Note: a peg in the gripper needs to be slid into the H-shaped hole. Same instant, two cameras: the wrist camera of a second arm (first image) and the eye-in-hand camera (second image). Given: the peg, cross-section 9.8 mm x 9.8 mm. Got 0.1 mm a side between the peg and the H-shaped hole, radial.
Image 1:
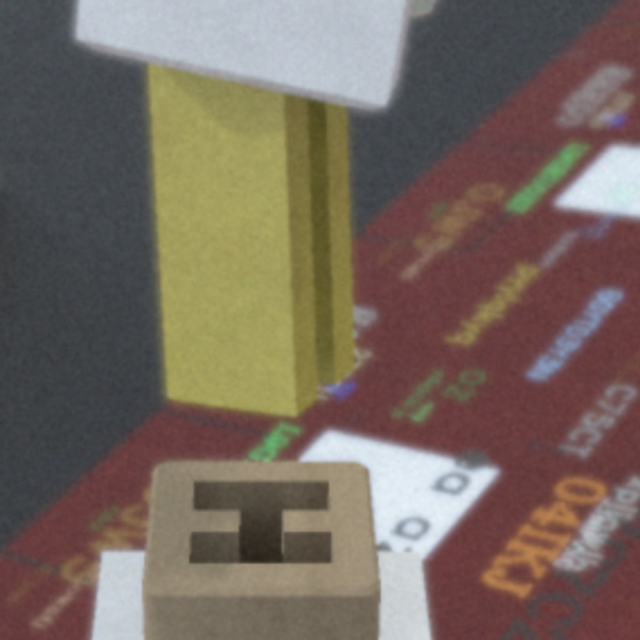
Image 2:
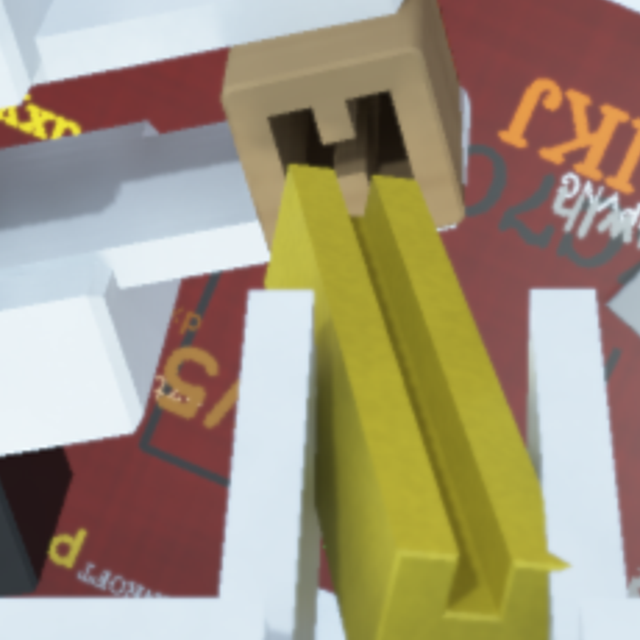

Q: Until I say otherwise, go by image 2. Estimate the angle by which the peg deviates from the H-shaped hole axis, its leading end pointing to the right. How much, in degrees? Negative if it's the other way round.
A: -9
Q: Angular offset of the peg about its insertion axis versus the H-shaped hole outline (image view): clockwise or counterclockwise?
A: clockwise
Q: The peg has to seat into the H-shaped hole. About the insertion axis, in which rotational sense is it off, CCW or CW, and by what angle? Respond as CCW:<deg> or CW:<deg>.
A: CW:26
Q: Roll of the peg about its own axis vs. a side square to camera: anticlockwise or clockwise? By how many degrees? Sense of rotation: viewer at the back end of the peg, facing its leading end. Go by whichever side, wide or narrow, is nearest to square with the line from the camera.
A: 27° clockwise
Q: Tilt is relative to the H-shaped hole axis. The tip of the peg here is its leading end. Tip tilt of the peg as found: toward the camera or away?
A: As found, the tip is tilted 5° away from the camera.
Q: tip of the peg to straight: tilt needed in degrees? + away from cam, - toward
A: -5°
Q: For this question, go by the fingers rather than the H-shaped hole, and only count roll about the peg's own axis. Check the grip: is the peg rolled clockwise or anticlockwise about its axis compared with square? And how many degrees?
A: 12° clockwise
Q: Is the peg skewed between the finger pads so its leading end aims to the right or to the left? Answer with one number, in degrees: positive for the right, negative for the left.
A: -9
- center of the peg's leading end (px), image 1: [262, 386]
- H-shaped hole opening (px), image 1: [261, 520]
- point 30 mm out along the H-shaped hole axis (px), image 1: [261, 139]
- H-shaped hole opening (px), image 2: [344, 158]
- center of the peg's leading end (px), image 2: [340, 230]
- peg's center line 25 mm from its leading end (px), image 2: [390, 393]
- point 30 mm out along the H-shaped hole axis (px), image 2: [331, 369]
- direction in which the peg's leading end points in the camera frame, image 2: [-0.15, -0.29, 0.94]
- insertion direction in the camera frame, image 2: [0.01, -0.38, 0.93]
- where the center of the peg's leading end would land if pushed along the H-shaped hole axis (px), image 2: [344, 159]
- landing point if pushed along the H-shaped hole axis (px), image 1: [262, 520]
